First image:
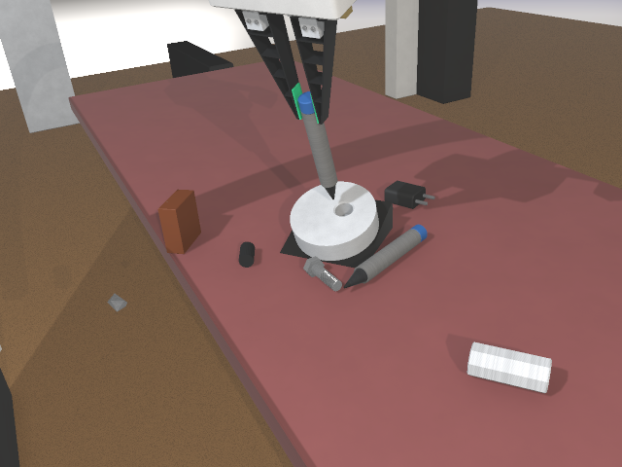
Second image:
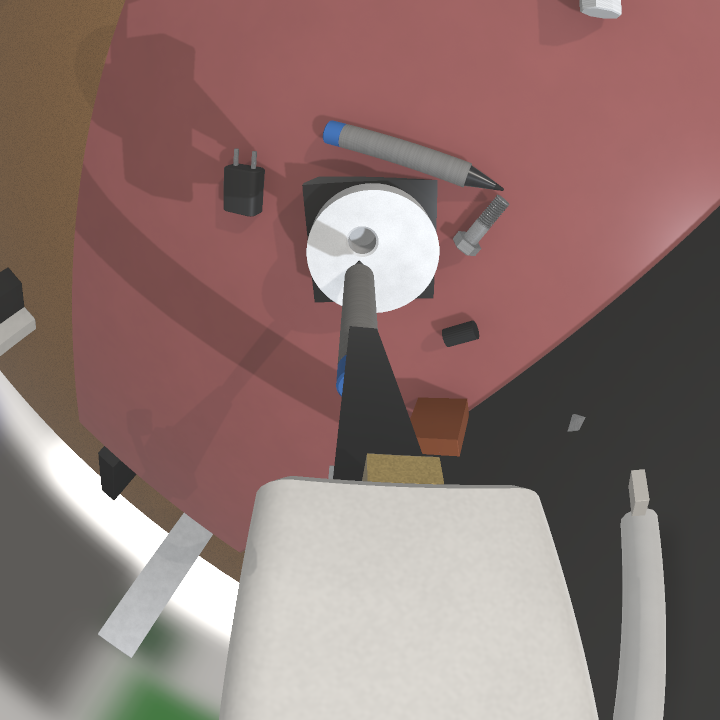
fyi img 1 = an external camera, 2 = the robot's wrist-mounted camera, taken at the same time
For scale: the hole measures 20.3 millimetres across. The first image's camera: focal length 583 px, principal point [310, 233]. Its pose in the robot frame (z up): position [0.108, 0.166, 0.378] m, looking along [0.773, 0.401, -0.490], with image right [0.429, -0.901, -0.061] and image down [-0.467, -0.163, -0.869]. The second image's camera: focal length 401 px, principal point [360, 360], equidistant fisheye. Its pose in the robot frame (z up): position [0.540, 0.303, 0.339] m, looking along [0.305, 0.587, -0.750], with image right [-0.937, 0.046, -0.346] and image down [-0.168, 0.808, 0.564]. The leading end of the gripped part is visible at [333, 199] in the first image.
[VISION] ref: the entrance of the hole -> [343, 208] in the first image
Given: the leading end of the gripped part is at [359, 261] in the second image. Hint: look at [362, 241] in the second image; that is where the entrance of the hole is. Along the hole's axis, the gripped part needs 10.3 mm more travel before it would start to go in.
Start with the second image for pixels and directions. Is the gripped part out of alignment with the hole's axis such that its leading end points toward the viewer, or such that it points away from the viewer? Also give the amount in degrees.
0 degrees
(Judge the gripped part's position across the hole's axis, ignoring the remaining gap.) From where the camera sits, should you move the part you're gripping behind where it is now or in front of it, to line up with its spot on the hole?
In front
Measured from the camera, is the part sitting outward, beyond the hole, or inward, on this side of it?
Outward
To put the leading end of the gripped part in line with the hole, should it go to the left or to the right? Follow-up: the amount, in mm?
2 mm right
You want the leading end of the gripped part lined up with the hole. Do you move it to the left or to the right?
right
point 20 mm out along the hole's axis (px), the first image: [340, 196]
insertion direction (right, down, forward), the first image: [0.21, 0.65, 0.73]
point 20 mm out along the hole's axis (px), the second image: [362, 251]
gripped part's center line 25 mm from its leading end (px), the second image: [359, 276]
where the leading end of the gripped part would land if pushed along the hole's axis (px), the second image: [359, 256]
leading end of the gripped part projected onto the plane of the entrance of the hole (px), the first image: [335, 205]
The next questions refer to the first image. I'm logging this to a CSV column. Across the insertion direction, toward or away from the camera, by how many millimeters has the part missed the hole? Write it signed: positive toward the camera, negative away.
-8
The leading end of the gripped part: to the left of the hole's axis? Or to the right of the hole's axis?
left
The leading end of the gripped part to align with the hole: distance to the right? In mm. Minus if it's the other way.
+8
